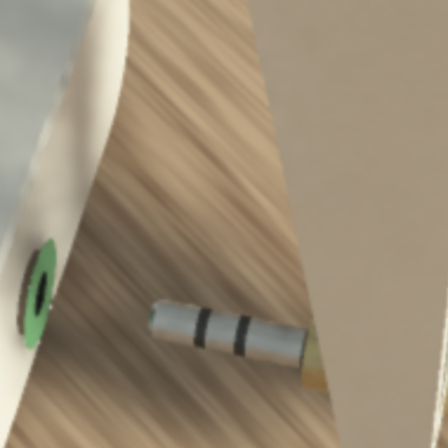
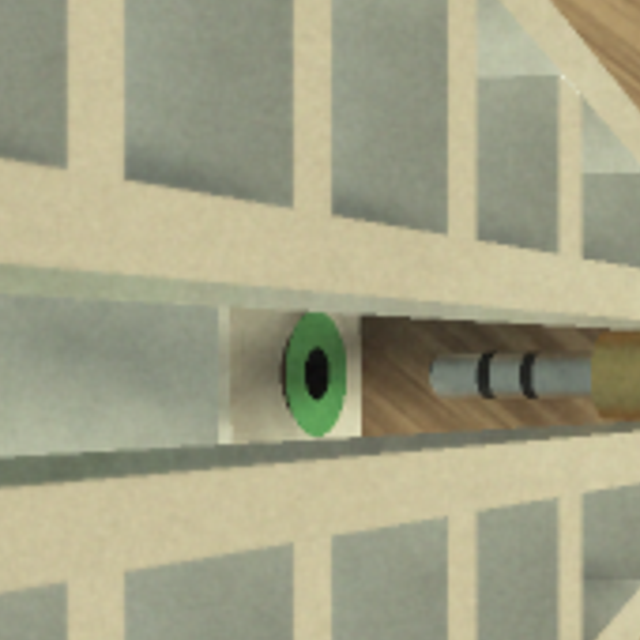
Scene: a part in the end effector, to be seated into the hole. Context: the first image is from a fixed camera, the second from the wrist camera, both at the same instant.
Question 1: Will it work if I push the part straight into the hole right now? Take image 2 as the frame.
Yes. It's lined up and straight, so push it straight in.

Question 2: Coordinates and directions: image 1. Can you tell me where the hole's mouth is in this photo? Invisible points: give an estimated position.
(40, 294)

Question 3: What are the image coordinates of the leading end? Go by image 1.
(151, 317)

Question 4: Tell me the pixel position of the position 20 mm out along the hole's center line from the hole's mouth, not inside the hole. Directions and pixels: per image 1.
(263, 338)

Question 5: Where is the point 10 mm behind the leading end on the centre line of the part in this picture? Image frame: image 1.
(264, 340)

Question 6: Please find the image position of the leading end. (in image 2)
(435, 375)

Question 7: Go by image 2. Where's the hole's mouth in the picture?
(316, 373)

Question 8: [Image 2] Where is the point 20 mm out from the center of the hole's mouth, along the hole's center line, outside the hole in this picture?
(556, 372)

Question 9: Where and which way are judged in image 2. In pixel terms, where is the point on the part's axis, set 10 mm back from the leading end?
(556, 375)

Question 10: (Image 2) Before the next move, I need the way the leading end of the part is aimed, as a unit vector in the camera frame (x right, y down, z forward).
[-0.97, 0.00, 0.25]

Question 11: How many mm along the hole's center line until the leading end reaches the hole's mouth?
10.1 mm

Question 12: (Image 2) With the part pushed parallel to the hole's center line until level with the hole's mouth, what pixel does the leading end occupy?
(316, 376)

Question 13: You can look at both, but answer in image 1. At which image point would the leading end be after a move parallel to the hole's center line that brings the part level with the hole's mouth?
(39, 295)

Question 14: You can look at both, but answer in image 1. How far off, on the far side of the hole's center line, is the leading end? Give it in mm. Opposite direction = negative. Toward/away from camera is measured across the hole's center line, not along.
-0.2
